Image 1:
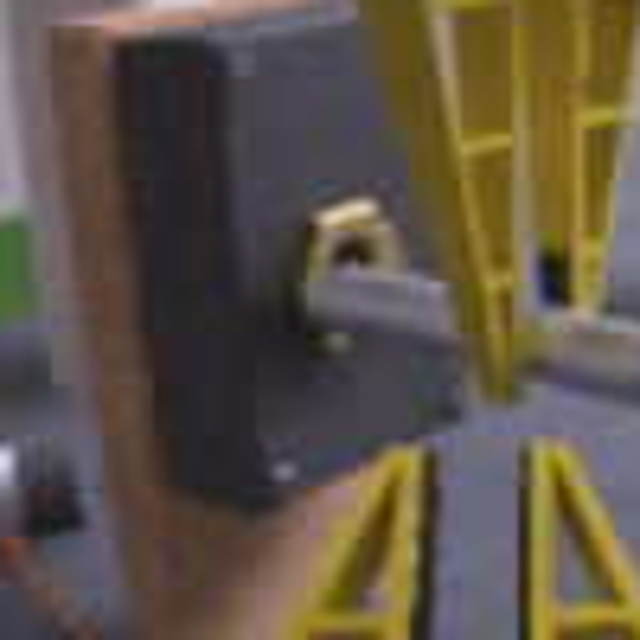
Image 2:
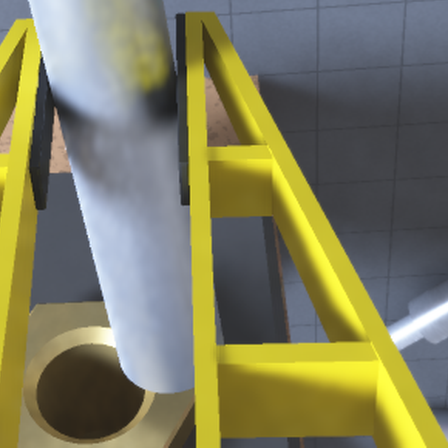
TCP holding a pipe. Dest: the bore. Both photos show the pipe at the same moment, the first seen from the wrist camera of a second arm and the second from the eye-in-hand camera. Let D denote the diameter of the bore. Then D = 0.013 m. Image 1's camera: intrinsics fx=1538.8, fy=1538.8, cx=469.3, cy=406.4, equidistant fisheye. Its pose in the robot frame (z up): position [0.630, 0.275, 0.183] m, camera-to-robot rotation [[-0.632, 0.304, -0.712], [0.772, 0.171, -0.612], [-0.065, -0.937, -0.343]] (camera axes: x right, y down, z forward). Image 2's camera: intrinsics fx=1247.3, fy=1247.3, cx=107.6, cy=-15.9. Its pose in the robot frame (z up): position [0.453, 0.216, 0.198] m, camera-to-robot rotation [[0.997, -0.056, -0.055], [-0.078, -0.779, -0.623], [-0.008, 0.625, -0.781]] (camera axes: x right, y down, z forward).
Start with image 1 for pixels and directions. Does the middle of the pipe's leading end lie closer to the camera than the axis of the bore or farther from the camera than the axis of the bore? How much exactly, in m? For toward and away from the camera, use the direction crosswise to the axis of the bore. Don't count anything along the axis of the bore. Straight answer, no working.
closer, 0.009 m
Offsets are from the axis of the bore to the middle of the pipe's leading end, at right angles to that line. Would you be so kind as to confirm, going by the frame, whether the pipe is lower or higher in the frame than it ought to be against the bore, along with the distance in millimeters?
Lower, 4 mm
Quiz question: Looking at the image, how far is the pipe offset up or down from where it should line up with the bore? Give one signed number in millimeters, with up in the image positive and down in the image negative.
-4 mm
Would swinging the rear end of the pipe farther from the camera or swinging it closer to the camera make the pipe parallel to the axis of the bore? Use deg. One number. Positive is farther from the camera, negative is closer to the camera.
-6
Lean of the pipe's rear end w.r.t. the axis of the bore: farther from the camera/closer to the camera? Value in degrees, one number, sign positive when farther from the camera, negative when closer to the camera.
+6
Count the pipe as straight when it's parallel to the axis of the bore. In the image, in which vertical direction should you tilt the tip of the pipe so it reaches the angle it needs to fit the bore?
Down
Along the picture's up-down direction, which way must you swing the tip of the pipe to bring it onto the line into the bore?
Downward
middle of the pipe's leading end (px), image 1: (336, 299)
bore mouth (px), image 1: (355, 276)
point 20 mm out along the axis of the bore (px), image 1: (440, 290)
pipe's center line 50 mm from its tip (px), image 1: (588, 355)
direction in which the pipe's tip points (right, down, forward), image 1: [-0.83, -0.21, 0.52]
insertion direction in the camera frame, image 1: [-0.77, -0.17, 0.61]
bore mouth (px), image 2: (89, 383)
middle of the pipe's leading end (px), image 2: (171, 348)
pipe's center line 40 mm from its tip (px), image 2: (114, 83)
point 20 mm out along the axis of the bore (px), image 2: (73, 276)
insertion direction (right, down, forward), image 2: [0.08, 0.78, 0.62]
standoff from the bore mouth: 0.005 m
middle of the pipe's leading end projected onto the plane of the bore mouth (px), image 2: (173, 372)
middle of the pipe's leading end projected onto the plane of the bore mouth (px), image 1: (317, 295)
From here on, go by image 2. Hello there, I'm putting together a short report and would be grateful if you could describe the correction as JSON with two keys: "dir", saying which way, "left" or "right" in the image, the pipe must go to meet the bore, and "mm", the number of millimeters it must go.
{"dir": "left", "mm": 10}
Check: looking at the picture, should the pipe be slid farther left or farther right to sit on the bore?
Farther left
